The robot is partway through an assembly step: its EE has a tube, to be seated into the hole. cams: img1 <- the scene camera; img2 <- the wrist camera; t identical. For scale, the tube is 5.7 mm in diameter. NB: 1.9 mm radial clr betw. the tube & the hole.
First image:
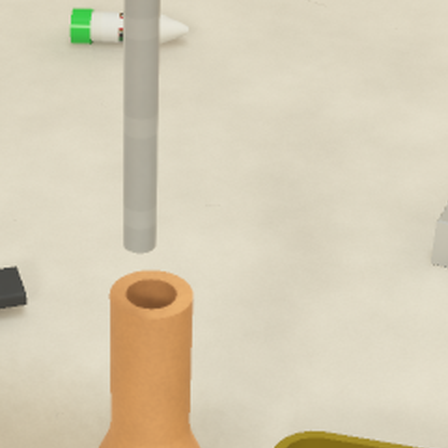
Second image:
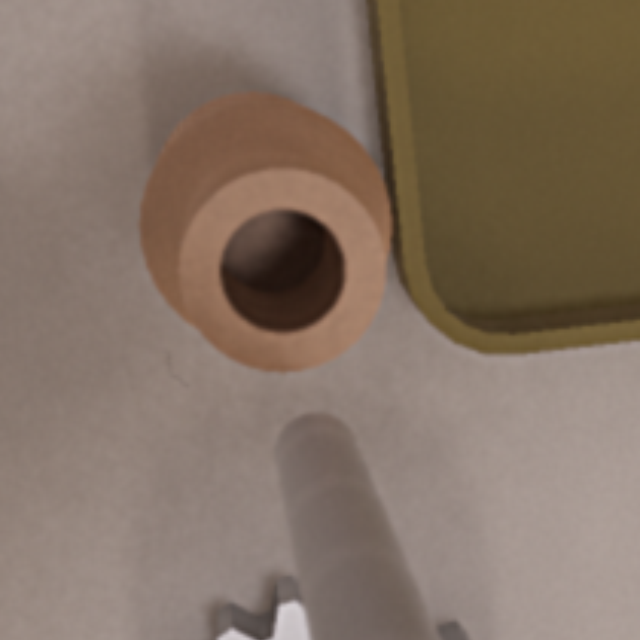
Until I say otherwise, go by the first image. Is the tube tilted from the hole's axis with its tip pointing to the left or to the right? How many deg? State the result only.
0.2 degrees left
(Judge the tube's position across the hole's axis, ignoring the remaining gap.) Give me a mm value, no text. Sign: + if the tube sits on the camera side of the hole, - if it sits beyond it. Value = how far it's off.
10.6
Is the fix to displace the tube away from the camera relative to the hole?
Yes
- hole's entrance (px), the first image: (151, 294)
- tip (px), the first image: (139, 244)
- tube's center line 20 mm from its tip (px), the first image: (140, 144)
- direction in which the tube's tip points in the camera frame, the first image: [0.04, 0.83, 0.56]
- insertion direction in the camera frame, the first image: [0.04, 0.83, 0.55]
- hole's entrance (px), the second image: (283, 271)
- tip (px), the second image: (316, 453)
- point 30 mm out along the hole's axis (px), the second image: (300, 316)
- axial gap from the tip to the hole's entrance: 0.0184 m
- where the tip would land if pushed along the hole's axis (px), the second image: (304, 411)
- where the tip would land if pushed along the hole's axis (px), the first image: (139, 328)
